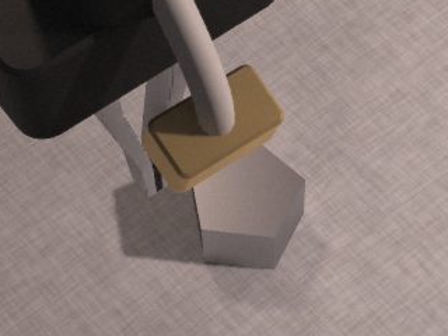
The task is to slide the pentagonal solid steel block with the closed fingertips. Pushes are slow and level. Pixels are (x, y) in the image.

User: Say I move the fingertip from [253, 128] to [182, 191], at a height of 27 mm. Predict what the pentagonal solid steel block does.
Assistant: It slides, and turns counterclockwise by about 15° (seen from above).
